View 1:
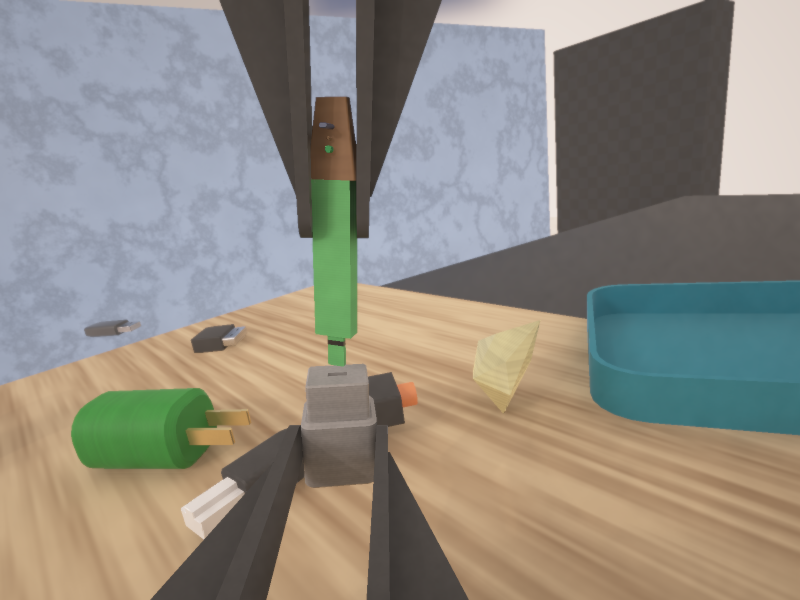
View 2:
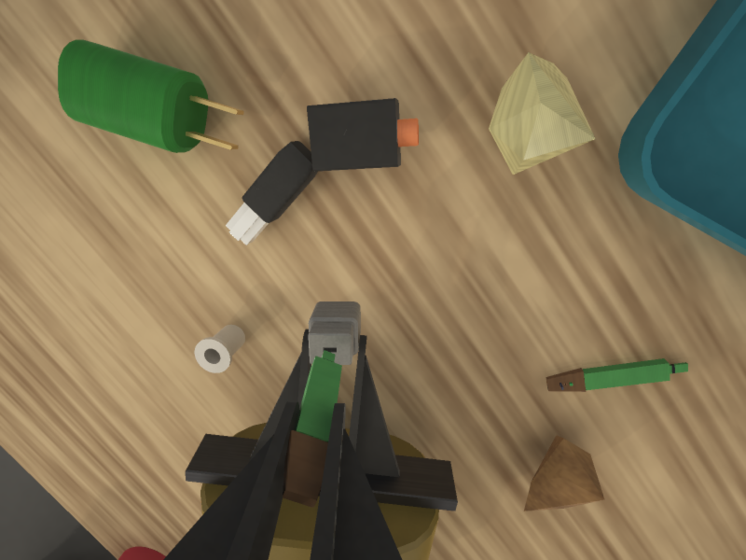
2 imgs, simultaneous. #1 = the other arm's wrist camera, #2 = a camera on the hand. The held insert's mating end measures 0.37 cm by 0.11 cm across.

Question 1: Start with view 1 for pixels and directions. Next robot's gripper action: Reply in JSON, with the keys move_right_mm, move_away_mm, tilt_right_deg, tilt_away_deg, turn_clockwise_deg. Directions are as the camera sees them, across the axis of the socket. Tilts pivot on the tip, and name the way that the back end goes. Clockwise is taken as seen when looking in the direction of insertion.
{"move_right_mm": 0.0, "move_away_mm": 0.0, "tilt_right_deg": -2, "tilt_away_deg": 1, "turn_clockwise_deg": -23}
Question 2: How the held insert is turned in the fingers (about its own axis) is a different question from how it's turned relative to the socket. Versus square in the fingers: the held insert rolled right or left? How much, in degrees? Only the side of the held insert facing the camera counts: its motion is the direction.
left, 21 degrees
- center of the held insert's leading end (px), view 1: (337, 364)
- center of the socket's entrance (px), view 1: (337, 374)
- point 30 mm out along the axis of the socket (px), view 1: (330, 237)
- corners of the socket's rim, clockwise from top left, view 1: (327, 373), (346, 372), (347, 375), (327, 376)
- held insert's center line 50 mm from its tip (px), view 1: (333, 117)
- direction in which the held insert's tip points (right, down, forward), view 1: [-0.02, 0.96, 0.29]
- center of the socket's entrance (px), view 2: (330, 349)
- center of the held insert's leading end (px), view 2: (329, 353)
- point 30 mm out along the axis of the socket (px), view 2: (314, 409)
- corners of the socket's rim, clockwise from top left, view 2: (323, 347), (336, 347), (336, 352), (323, 352)
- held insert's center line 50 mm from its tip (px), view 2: (302, 483)
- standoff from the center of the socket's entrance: 2.3 mm
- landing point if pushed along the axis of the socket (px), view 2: (330, 350)
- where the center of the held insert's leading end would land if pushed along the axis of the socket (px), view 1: (337, 374)
